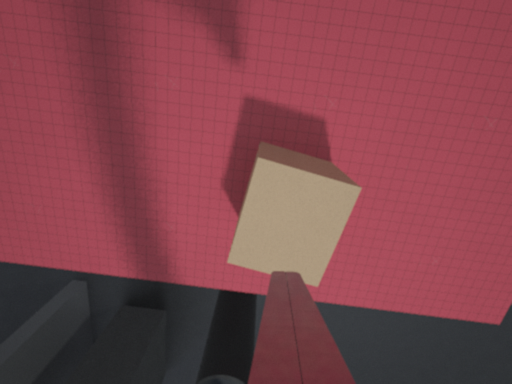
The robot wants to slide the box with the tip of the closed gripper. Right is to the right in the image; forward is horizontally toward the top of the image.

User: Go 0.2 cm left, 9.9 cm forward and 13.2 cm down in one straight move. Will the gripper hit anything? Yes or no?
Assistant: No
